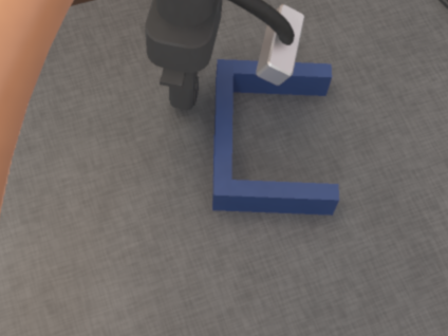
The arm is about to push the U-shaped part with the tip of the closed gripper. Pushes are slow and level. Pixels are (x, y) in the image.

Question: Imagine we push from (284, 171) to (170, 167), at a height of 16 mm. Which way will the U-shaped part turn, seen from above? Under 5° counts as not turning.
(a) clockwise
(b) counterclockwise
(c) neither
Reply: a
